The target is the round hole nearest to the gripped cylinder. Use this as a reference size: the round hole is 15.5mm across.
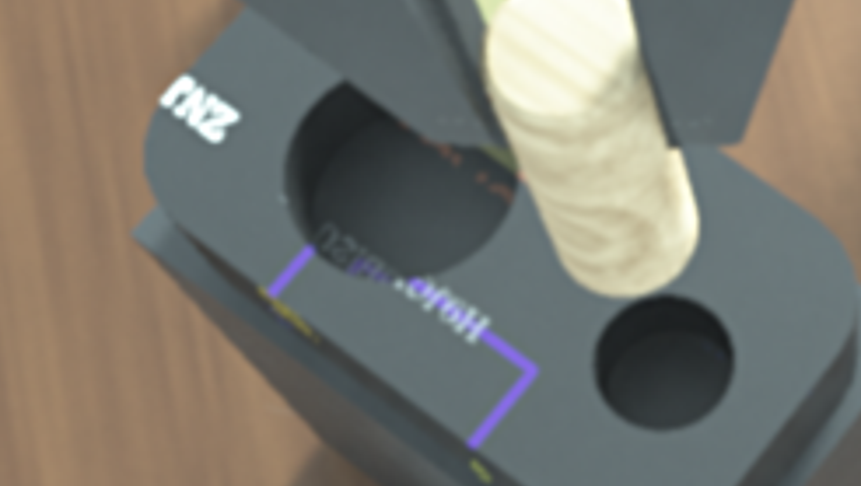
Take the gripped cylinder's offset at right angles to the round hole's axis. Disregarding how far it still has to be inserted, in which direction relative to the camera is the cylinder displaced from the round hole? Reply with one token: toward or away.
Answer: away

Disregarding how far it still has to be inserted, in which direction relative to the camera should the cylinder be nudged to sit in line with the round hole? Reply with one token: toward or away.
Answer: toward

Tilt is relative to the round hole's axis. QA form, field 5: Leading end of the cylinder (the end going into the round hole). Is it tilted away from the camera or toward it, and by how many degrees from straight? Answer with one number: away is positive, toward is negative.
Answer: -4°

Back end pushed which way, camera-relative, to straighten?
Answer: Toward the camera.

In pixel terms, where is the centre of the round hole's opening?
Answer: (663, 362)

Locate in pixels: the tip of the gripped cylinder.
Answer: (627, 232)

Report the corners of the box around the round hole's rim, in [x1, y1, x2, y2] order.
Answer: [592, 294, 735, 431]

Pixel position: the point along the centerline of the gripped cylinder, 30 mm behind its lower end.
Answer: (578, 92)

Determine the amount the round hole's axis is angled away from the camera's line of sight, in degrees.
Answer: 16 degrees

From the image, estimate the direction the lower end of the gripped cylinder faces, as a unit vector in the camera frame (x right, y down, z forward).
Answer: [0.01, 0.39, 0.92]

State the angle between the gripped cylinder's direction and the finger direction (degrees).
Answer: 0 degrees

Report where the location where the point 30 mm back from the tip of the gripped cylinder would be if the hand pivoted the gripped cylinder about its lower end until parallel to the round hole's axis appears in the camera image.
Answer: (590, 111)

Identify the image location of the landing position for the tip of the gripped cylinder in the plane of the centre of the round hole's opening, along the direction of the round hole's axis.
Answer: (663, 355)
